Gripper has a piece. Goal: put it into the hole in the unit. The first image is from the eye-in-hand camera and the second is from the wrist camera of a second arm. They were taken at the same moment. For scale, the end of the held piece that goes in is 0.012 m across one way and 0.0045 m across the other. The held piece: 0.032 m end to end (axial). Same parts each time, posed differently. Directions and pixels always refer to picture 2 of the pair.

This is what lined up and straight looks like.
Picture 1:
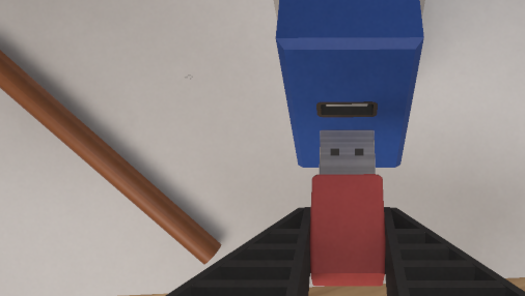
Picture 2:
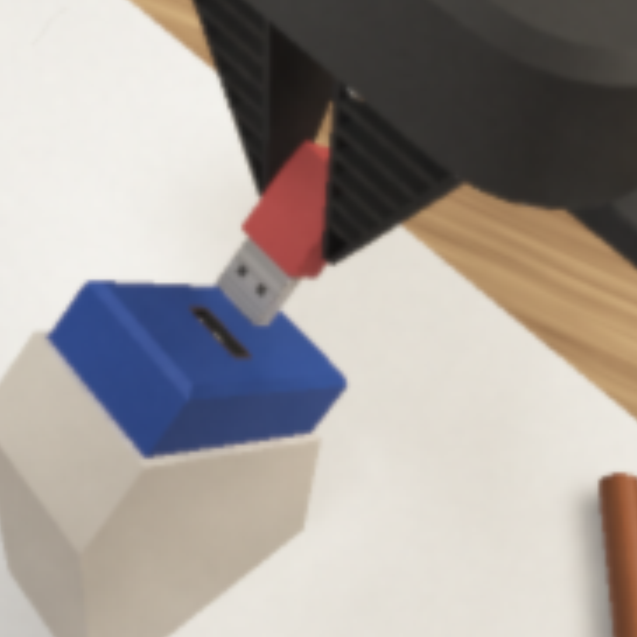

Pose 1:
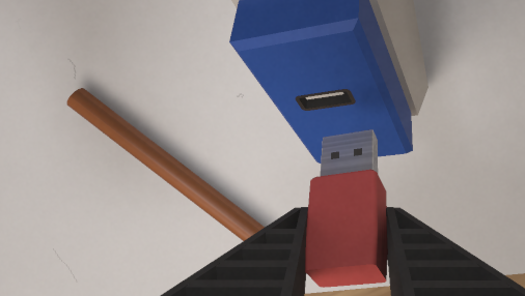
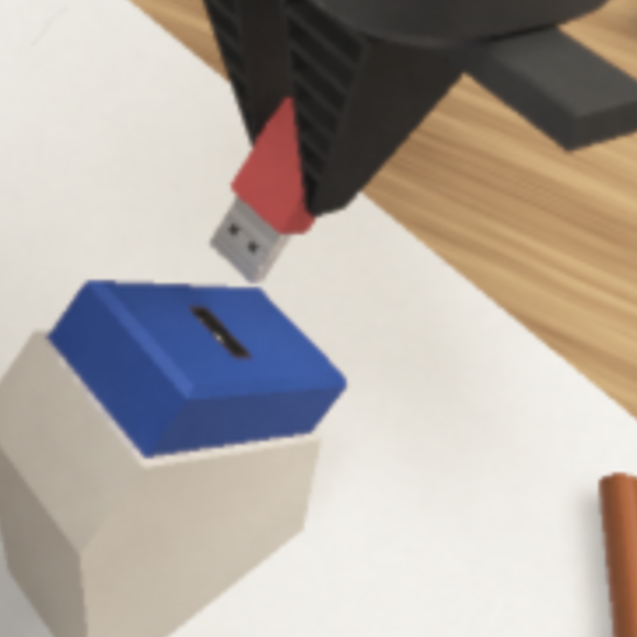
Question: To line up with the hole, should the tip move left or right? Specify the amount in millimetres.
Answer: 5.4 mm right

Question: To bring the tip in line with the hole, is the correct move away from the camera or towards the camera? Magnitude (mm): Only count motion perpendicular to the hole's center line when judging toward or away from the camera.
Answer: 3.7 mm towards

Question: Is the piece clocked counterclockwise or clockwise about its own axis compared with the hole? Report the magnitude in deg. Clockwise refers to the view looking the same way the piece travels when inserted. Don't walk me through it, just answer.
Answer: 0°
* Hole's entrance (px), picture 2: (220, 332)
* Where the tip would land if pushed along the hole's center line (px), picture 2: (201, 309)
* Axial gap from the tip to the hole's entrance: 11.2 mm

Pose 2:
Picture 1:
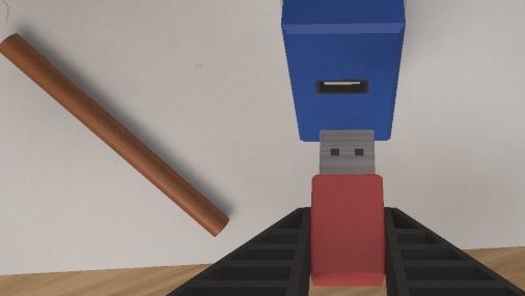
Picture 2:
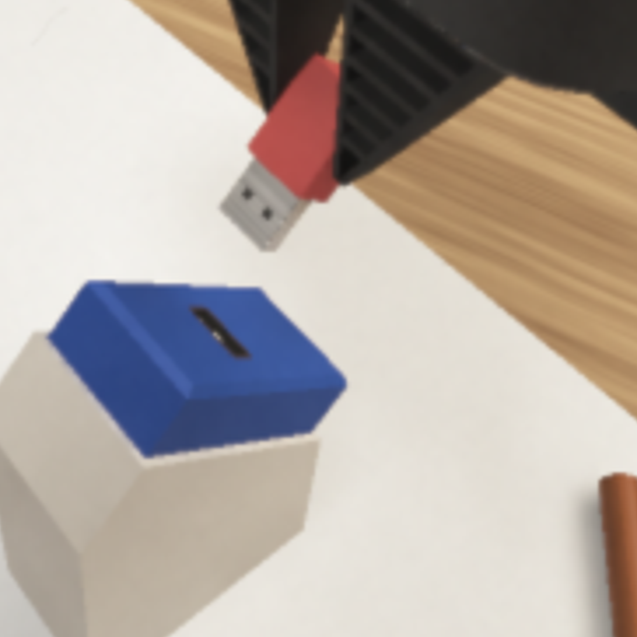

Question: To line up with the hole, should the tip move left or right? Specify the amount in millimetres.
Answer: 7.0 mm right

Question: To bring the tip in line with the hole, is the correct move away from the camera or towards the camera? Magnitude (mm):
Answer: 11.2 mm away

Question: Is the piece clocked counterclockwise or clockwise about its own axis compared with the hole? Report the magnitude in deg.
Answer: 0°
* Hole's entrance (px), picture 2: (220, 332)
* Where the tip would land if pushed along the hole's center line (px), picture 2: (175, 328)
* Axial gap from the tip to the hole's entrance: 22.1 mm

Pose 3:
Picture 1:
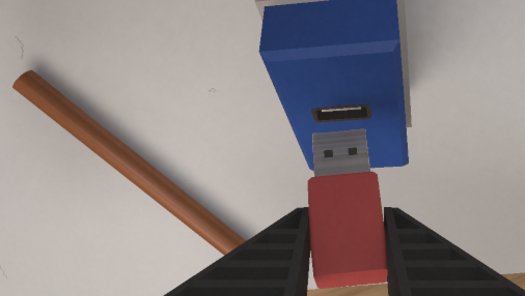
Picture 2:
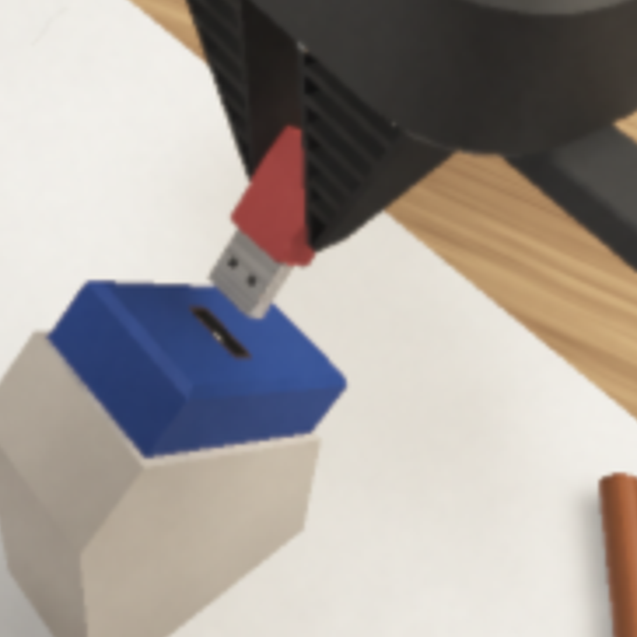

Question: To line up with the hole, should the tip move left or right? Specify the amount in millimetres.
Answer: 1.6 mm right

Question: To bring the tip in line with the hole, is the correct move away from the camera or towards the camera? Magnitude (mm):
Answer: 3.3 mm away

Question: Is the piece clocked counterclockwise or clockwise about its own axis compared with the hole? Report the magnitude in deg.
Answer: 5° clockwise
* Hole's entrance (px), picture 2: (220, 332)
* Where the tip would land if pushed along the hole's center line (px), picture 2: (209, 332)
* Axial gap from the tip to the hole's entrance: 8.1 mm

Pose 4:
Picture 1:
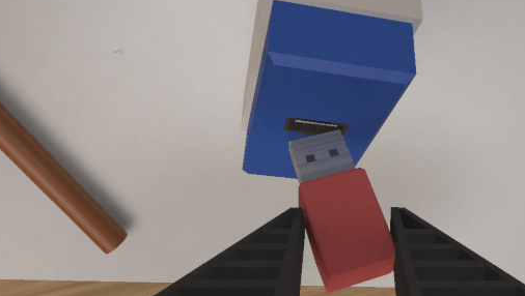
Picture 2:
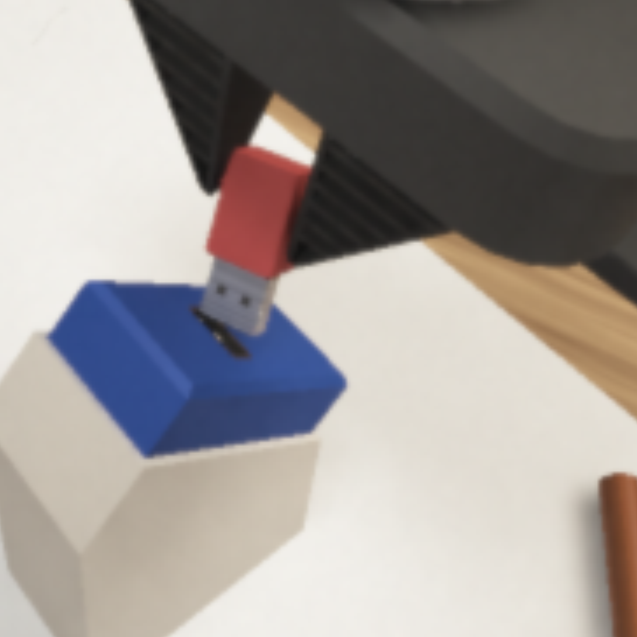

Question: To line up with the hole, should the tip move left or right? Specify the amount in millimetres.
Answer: 0.6 mm left

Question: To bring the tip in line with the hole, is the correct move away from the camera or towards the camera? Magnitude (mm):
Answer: 1.3 mm towards

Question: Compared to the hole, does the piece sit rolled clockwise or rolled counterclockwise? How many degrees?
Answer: 9° counterclockwise
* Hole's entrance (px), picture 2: (220, 332)
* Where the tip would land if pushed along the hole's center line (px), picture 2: (224, 332)
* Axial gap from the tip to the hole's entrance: 2.4 mm

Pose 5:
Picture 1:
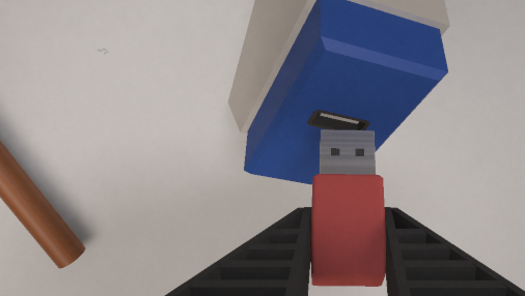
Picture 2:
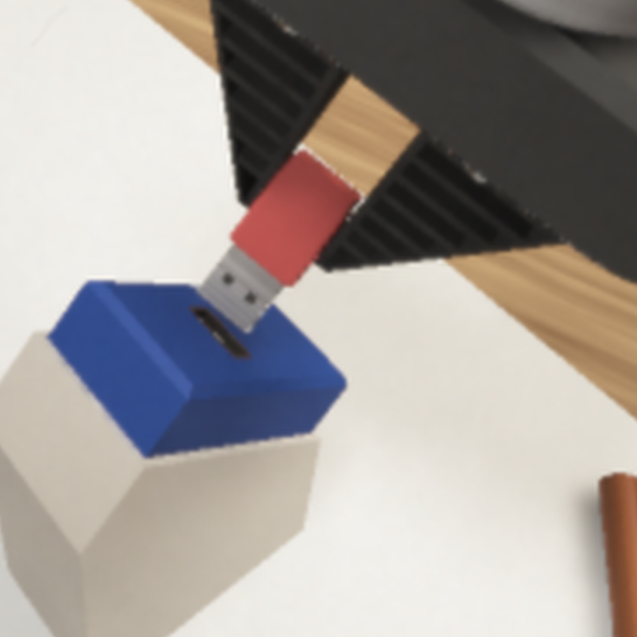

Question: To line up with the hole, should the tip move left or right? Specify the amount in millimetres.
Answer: 1.9 mm right

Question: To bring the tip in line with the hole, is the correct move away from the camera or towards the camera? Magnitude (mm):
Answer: 1.9 mm away

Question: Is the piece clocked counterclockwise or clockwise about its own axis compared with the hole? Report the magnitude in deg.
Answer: 22° counterclockwise
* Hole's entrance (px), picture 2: (220, 332)
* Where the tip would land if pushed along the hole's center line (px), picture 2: (209, 329)
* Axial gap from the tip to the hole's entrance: 4.5 mm
